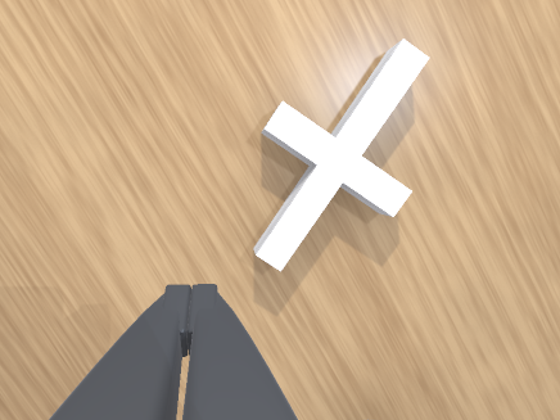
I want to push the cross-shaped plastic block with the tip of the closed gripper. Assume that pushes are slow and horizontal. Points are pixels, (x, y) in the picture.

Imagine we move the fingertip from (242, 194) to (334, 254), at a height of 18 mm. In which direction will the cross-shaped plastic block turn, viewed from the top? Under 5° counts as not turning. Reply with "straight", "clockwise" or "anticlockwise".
anticlockwise
